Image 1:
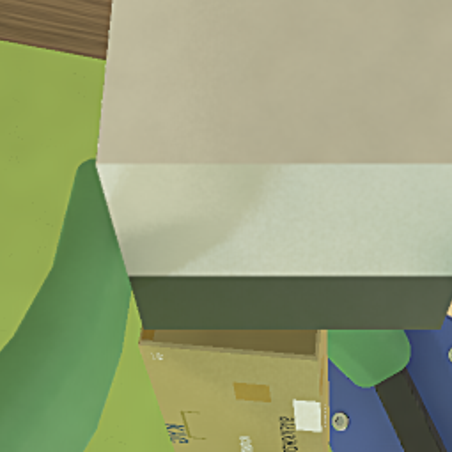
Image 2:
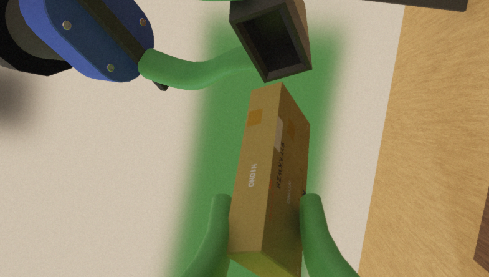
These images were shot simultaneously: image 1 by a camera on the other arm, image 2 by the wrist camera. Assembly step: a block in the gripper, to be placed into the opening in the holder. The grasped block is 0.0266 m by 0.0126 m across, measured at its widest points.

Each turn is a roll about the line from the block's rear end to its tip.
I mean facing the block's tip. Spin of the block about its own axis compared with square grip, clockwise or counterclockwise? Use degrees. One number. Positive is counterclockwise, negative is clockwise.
-29
